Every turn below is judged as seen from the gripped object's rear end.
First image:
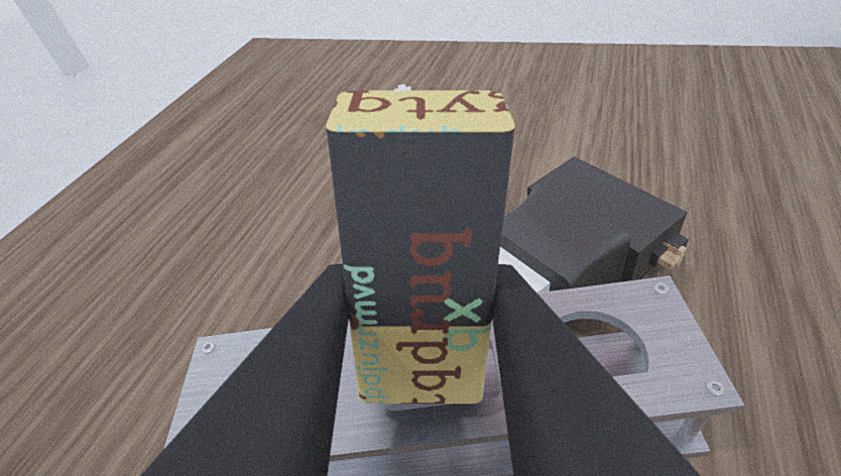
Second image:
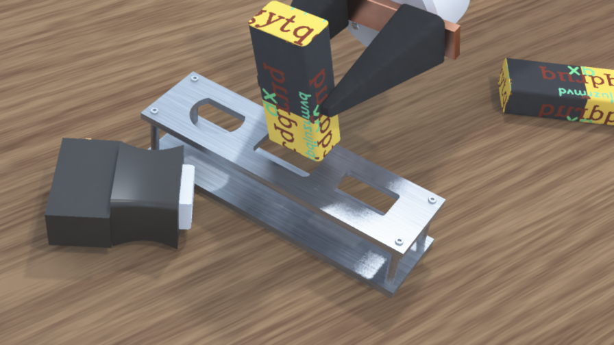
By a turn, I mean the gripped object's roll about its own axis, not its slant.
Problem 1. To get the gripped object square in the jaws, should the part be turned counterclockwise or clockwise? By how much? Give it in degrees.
0°
